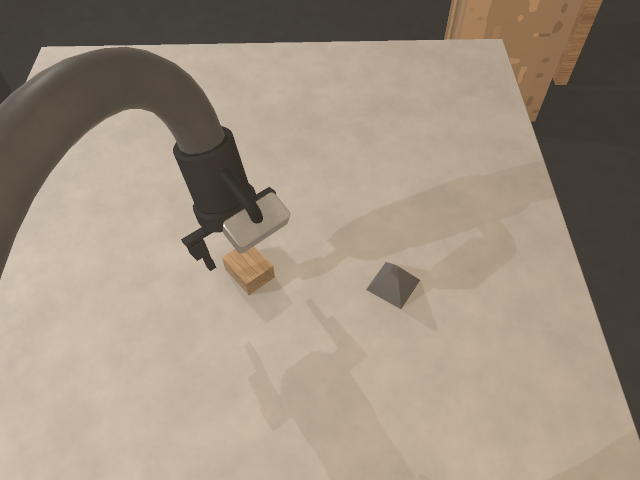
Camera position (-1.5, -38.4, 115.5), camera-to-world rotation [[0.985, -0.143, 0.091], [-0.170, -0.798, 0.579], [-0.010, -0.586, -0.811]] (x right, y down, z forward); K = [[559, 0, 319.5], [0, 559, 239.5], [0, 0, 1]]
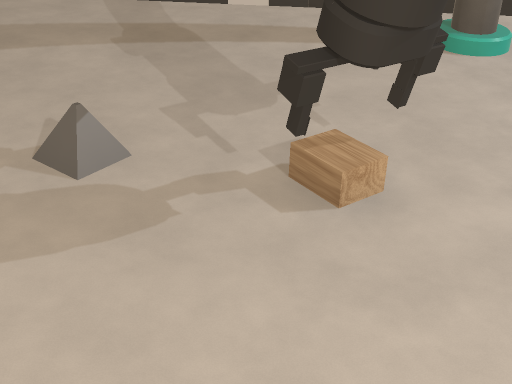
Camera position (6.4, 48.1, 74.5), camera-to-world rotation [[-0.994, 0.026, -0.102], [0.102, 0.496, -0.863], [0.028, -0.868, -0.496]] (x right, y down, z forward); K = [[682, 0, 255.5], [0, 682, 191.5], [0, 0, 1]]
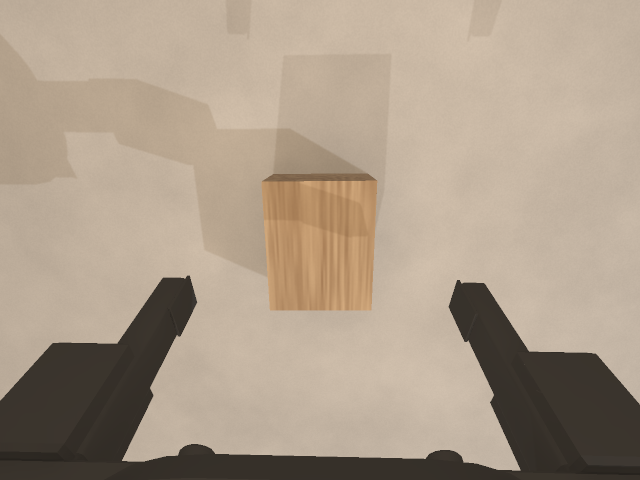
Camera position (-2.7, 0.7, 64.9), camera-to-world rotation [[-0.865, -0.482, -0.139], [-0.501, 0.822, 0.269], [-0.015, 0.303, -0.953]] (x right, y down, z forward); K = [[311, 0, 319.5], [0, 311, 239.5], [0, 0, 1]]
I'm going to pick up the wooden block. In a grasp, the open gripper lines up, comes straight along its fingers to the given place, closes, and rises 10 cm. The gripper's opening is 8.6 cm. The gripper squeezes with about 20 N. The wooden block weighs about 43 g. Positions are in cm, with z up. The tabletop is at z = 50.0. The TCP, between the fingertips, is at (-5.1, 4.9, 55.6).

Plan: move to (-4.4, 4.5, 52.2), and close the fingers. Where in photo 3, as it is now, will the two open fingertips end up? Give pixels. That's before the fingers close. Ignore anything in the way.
(215, 241) and (415, 244)

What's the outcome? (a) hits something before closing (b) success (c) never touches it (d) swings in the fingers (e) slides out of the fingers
b
